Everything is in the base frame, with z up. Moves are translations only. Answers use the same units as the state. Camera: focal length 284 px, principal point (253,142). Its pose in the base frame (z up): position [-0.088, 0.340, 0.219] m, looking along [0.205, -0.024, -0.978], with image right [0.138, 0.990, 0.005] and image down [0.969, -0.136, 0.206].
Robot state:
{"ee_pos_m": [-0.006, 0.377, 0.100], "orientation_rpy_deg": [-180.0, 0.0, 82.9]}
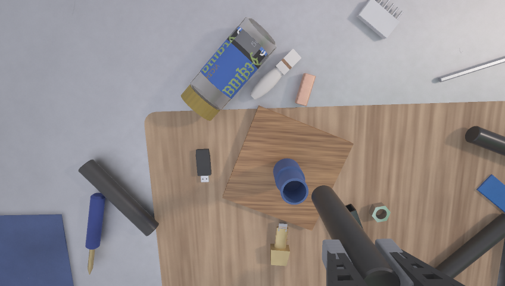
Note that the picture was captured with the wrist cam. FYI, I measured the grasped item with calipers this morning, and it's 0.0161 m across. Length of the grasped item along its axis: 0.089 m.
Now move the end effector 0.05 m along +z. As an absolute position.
[-0.006, 0.377, 0.150]
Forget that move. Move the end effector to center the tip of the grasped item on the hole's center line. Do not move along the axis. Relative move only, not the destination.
[0.004, -0.017, 0.000]
